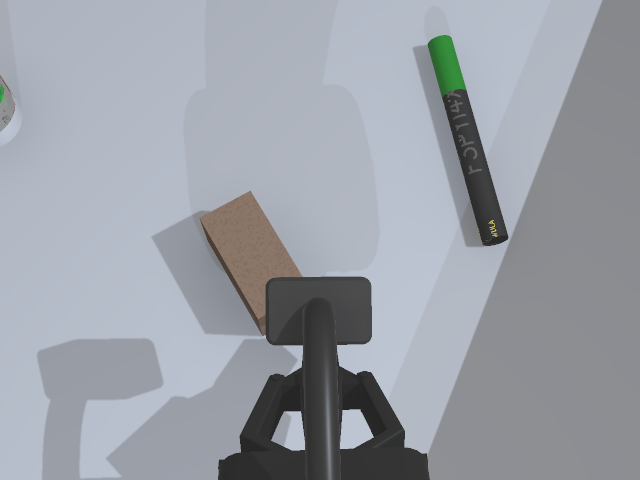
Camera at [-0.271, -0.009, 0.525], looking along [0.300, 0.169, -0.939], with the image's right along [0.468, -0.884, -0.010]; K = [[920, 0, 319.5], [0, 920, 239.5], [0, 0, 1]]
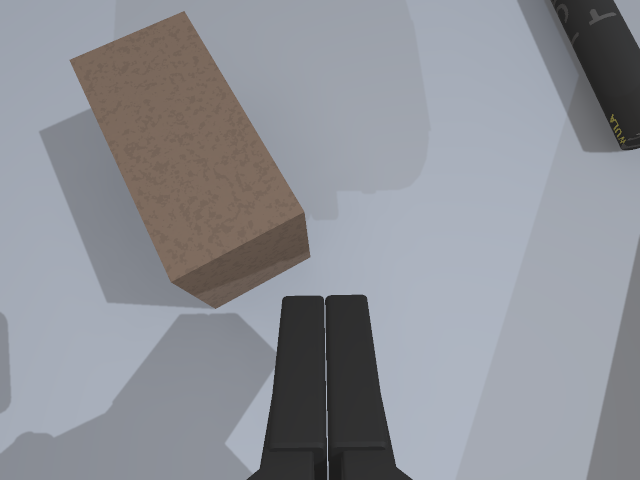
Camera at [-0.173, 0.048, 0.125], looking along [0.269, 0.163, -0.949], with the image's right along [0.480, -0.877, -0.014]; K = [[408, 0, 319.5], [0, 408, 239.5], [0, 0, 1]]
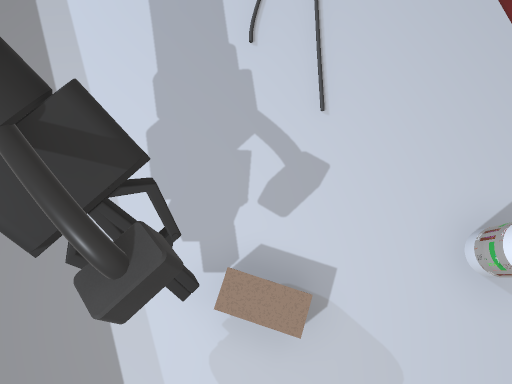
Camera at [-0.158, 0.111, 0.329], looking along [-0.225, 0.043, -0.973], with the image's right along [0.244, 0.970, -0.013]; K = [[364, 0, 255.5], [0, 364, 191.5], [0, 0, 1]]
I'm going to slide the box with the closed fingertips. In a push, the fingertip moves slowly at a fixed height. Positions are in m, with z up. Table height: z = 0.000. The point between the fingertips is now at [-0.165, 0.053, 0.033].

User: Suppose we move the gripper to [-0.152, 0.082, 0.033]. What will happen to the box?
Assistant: It slides along with almost no turn.

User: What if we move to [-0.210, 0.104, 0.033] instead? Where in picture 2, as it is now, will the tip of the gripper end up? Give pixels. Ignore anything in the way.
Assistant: [11, 404]

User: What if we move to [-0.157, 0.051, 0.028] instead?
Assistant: [348, 305]
